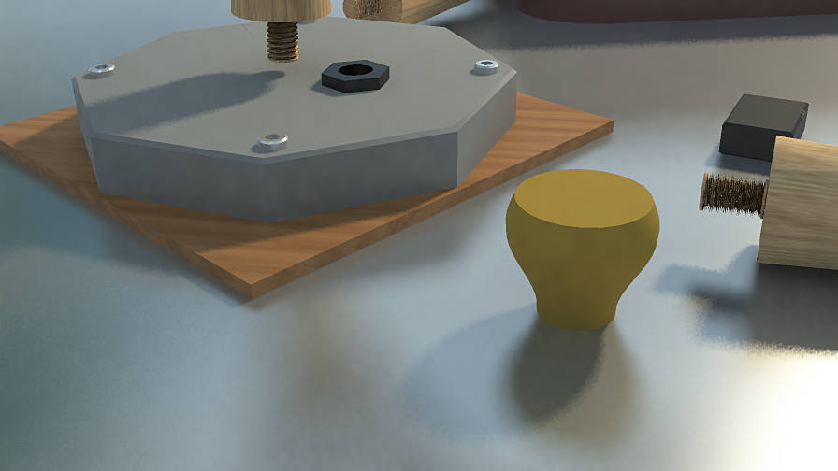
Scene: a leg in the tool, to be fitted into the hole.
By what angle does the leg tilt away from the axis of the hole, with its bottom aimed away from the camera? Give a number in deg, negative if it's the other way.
-1.9

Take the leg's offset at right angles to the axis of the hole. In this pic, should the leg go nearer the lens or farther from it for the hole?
Nearer

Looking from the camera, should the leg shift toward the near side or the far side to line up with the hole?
Near side
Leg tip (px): [283, 58]
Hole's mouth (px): [355, 69]
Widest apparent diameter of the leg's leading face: 31 px
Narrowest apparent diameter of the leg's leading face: 8 px
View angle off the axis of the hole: 72.2°
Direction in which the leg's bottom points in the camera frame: [-0.02, 0.90, 0.43]
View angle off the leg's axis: 74.8°

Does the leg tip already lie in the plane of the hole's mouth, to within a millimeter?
Yes
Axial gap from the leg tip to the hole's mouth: 0 mm
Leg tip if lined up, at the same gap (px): [355, 68]
